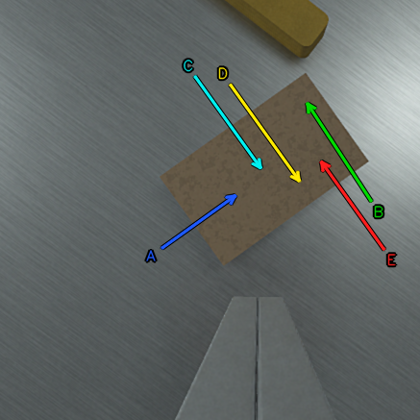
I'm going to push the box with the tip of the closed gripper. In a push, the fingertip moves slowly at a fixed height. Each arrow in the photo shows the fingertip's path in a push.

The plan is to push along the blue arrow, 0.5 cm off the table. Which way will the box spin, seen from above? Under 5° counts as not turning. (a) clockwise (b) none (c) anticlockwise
b

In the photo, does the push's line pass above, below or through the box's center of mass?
Through it

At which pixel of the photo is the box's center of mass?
[264, 171]

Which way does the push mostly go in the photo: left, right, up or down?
right

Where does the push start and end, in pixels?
From [162, 247] to [234, 195]
